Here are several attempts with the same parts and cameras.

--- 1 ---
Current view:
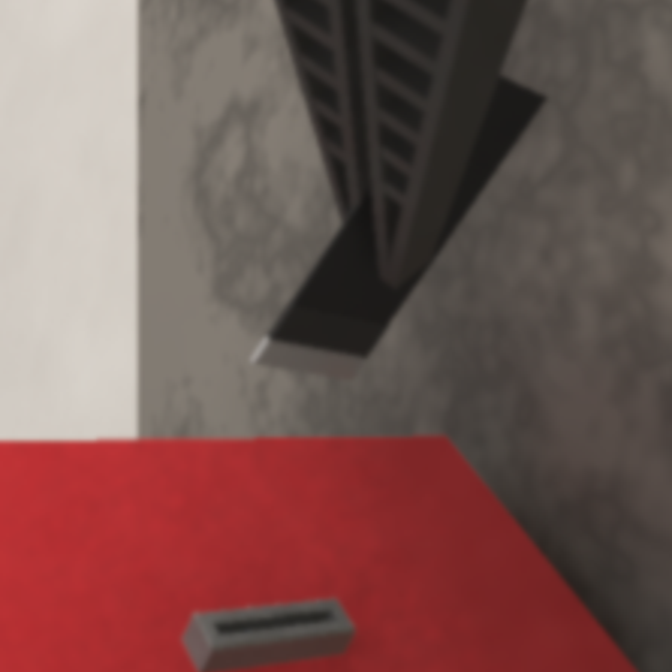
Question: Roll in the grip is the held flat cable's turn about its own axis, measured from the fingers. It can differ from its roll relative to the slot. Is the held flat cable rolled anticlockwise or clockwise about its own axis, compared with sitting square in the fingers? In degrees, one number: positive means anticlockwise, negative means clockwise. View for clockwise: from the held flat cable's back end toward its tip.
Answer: -15

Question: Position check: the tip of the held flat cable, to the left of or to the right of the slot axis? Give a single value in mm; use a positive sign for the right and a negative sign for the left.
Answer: -11.9

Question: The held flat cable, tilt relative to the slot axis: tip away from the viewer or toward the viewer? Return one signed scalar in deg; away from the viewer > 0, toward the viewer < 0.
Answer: -5

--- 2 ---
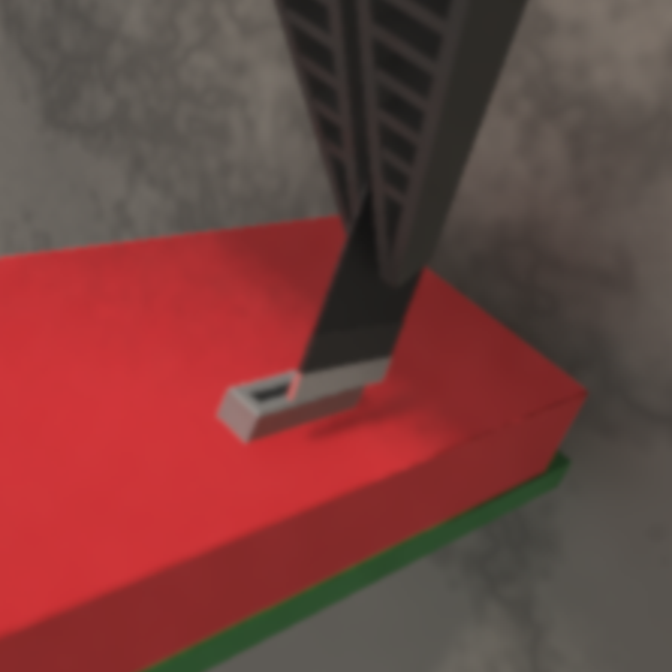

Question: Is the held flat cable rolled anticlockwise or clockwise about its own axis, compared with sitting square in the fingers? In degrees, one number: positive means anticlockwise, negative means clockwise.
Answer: -4

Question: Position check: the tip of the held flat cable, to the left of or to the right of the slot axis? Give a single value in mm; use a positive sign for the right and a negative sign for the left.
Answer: 4.7

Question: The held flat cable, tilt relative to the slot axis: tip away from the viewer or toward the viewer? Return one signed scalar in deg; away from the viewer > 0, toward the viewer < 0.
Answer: -3

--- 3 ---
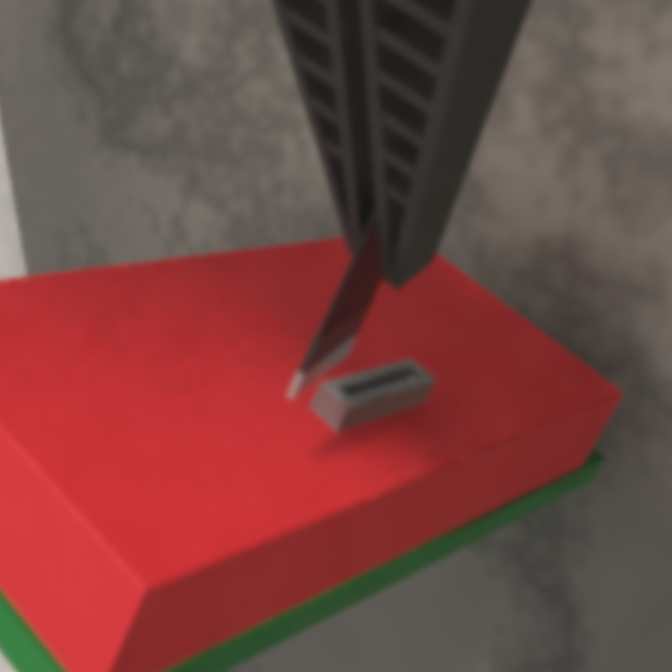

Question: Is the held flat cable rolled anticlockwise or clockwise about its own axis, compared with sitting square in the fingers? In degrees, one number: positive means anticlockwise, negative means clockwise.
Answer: 16

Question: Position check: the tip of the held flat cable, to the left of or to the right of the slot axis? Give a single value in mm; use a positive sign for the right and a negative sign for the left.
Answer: -8.7

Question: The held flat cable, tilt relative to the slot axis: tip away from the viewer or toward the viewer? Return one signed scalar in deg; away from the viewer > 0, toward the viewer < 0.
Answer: 0

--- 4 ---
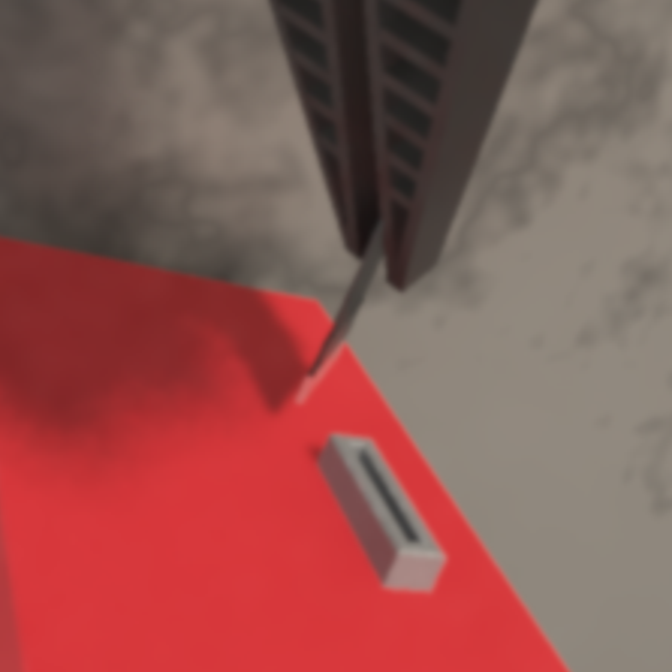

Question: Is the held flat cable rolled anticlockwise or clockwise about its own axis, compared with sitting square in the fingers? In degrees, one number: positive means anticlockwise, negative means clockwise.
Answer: 25

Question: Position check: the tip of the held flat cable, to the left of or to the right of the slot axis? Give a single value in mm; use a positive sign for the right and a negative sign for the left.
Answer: -13.4

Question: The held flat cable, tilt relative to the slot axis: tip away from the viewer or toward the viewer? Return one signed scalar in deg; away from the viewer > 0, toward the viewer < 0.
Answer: 2

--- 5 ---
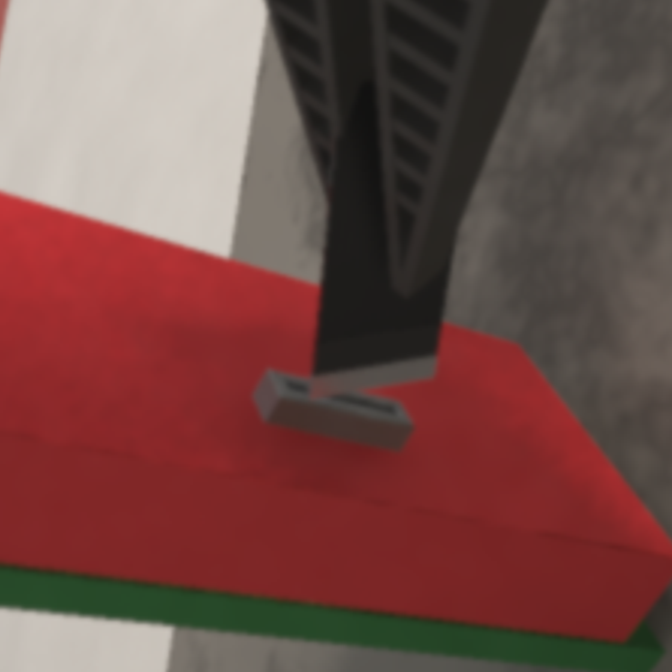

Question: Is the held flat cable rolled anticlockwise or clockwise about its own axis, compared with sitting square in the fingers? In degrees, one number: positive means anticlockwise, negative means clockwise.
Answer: -25

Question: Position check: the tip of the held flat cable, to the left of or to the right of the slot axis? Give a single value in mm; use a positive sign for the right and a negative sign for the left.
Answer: 2.5

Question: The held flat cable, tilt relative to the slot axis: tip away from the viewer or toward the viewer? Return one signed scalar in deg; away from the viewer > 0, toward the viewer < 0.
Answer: 19

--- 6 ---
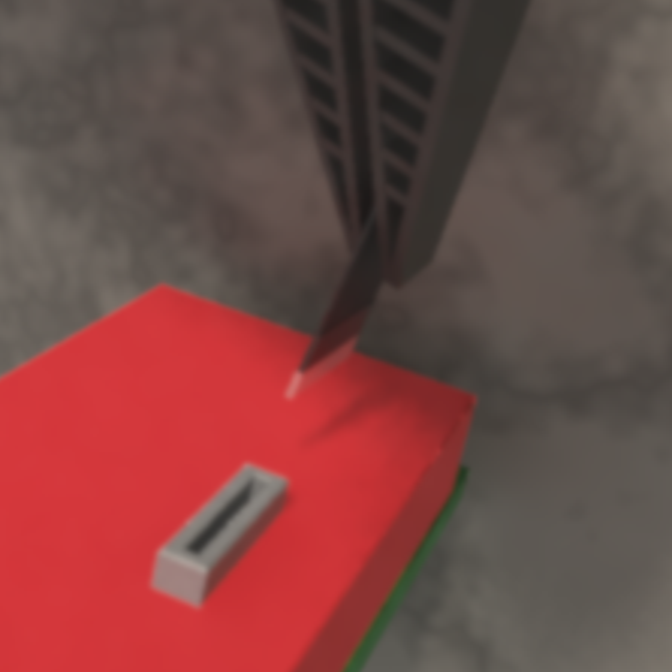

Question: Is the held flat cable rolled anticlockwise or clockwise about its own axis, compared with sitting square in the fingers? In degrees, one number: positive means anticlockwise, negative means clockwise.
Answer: 15

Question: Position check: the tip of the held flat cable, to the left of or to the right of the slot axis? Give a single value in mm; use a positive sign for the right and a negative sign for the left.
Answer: 7.6

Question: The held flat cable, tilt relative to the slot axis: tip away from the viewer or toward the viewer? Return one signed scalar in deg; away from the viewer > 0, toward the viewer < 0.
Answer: 4
